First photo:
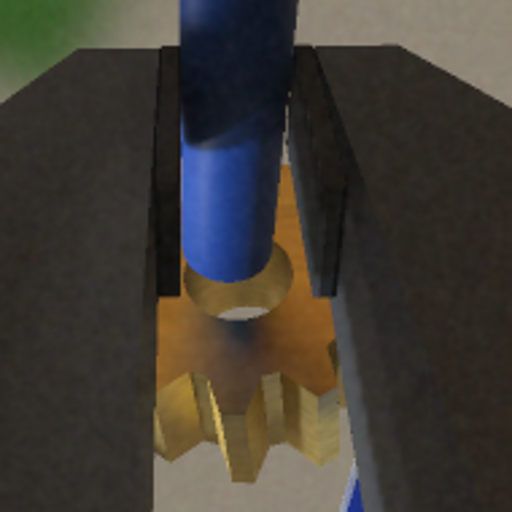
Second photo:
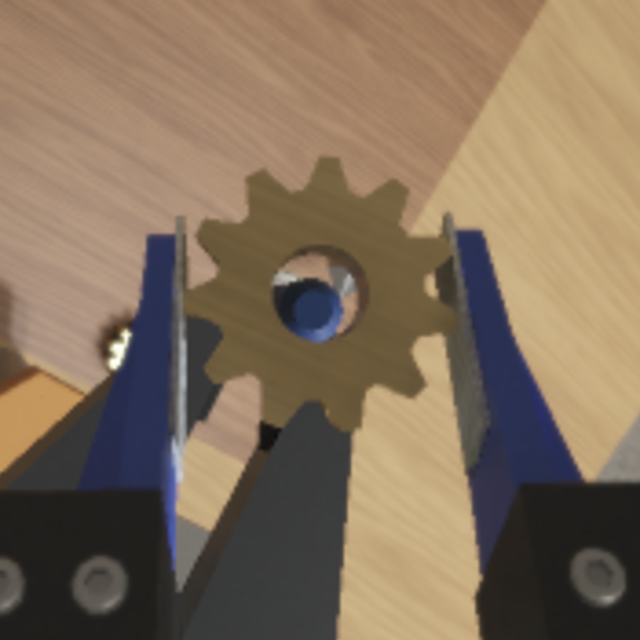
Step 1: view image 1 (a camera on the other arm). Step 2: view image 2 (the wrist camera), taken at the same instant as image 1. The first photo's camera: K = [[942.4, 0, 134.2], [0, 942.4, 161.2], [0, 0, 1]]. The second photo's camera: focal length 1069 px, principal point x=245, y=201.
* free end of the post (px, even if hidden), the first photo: x=226, y=256
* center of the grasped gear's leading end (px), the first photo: x=237, y=273
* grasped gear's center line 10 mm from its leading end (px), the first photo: x=245, y=333
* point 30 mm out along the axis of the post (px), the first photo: x=219, y=414
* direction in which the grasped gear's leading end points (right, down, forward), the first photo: [-0.16, -0.69, -0.71]
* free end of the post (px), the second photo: x=313, y=310
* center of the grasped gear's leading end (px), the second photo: x=313, y=298
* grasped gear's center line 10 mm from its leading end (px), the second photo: x=319, y=294
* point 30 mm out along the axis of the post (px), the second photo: x=369, y=306
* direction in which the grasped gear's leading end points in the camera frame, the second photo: [0.00, 0.14, 0.99]
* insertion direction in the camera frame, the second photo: [-0.11, 0.11, 0.99]
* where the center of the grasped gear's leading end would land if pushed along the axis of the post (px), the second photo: x=307, y=299
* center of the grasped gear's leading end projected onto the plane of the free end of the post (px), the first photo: x=239, y=247
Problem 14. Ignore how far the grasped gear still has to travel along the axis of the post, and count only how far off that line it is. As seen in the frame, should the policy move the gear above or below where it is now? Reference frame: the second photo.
Below
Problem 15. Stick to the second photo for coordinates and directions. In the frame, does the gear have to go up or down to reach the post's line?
It has to go down in the frame.
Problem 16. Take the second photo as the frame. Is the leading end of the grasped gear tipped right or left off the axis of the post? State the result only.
right
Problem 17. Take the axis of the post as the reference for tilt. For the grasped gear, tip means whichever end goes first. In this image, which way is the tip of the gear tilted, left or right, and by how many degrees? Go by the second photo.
Right, 7 degrees
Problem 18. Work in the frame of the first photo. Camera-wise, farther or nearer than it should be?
Farther
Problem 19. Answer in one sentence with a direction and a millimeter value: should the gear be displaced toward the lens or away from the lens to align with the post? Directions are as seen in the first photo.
It should be displaced 1.0 mm toward the lens.
